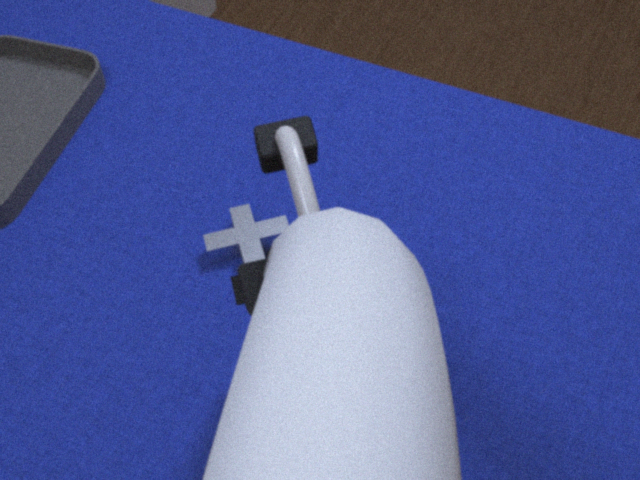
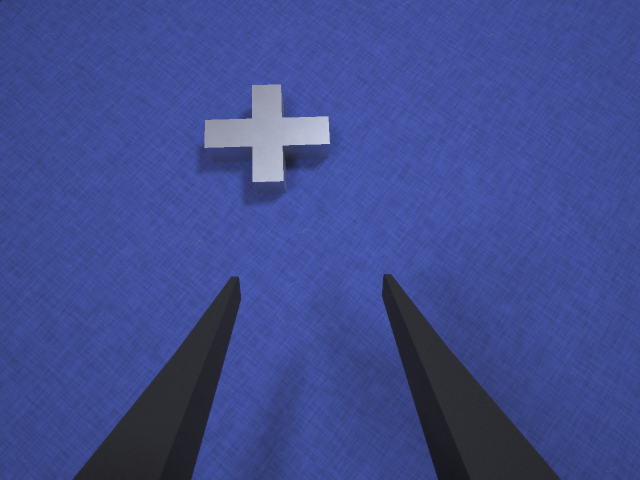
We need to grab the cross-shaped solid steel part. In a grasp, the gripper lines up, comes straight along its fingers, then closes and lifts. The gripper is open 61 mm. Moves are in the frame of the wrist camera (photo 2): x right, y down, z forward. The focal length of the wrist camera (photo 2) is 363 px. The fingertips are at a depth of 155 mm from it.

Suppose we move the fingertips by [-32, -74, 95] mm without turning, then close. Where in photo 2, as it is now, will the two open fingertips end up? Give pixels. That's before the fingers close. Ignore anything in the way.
[223, 160] and [312, 160]

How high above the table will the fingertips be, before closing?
20 mm

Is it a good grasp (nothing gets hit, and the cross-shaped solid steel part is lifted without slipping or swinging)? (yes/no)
yes
